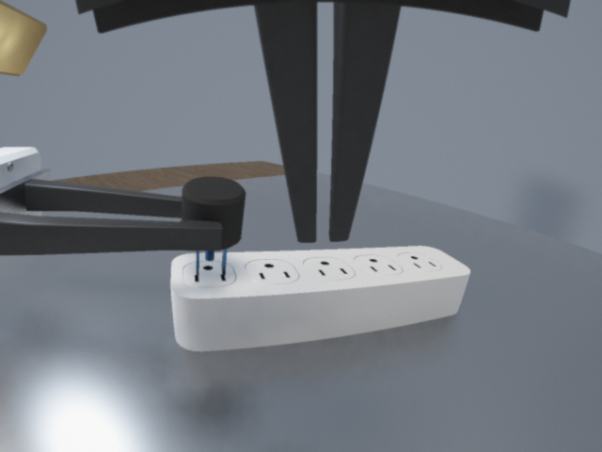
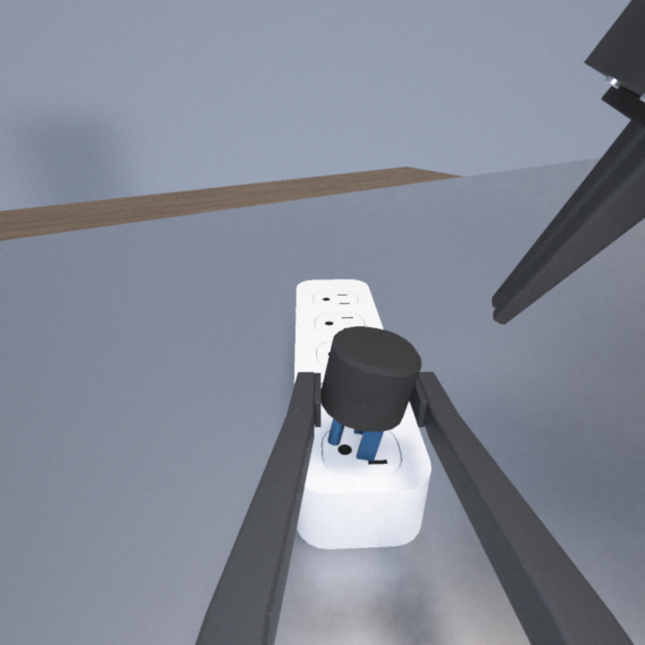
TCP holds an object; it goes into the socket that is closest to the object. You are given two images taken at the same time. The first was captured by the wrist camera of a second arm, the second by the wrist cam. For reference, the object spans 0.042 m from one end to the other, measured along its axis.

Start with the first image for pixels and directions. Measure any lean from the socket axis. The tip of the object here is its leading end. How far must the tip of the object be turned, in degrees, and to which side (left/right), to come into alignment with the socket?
1.5 degrees, right

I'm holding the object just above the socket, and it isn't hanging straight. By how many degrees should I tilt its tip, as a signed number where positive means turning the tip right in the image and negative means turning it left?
1.5°

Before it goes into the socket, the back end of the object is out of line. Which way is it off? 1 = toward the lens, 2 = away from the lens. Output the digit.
1

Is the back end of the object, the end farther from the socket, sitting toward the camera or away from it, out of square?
Toward the camera

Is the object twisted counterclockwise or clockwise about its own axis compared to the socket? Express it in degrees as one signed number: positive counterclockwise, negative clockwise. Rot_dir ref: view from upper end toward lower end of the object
-2.6

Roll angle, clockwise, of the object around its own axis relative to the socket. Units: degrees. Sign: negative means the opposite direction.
2.6

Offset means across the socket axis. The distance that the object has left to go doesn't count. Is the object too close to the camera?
No.

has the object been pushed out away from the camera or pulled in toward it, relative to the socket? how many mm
pushed out away from the camera, 4.2 mm
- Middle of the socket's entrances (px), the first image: (209, 273)
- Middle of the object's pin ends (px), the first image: (210, 266)
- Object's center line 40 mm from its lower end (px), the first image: (214, 191)
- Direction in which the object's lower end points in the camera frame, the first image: [-0.18, 0.86, 0.47]
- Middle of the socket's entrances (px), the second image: (360, 449)
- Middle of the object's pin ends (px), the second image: (349, 444)
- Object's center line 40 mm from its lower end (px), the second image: (376, 351)
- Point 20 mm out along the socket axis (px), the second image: (363, 406)
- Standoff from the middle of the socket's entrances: 1.7 mm
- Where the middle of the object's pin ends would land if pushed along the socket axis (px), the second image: (349, 447)
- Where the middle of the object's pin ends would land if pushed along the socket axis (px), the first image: (210, 269)
